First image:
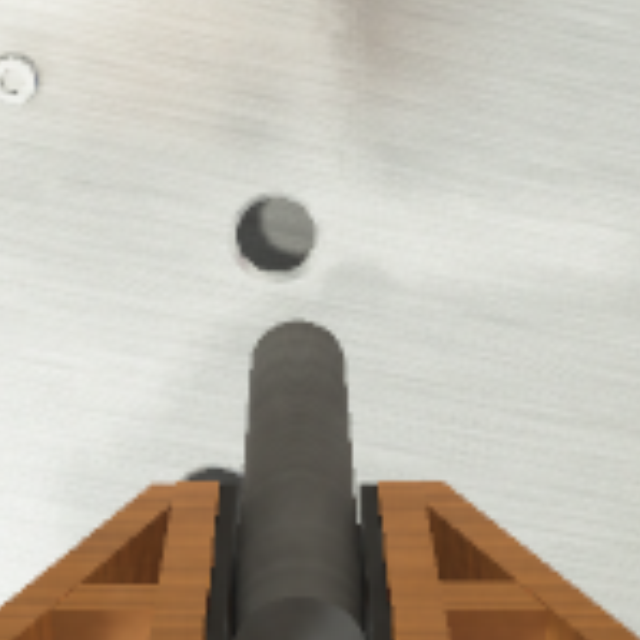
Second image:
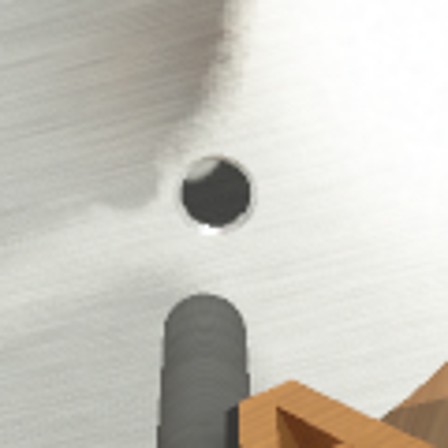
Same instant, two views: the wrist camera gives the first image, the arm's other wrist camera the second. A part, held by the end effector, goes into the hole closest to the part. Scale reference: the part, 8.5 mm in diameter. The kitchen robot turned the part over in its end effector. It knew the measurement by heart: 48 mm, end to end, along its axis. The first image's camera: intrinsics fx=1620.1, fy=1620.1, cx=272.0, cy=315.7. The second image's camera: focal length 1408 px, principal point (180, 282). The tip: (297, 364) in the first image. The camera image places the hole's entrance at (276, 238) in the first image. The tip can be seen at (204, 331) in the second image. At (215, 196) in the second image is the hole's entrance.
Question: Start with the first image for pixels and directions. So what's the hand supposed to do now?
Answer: Shift the part 1.1 mm to the left and 1.8 mm further from the camera. Then slide it straight in.
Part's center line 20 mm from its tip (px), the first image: (298, 461)
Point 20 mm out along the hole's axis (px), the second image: (211, 245)
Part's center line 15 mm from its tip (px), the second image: (205, 393)
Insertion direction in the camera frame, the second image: [0.05, -0.35, 0.94]
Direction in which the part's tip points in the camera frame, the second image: [0.01, -0.35, 0.94]
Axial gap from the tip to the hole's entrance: 41.1 mm
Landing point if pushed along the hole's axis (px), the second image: (215, 211)
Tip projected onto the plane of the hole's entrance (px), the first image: (285, 222)
